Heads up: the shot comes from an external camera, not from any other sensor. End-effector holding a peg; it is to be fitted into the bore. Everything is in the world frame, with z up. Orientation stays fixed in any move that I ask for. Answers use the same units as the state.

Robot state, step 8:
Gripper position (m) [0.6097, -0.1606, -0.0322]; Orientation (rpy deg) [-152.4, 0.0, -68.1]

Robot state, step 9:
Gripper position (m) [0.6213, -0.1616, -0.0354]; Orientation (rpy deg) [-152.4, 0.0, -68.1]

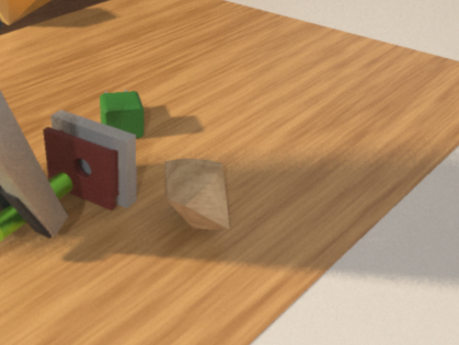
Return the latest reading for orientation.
[-152.4, 0.0, -68.1]

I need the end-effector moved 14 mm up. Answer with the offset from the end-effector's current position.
[0.0000, 0.0000, 0.0140]

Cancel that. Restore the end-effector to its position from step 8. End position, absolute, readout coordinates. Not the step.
[0.6097, -0.1606, -0.0322]
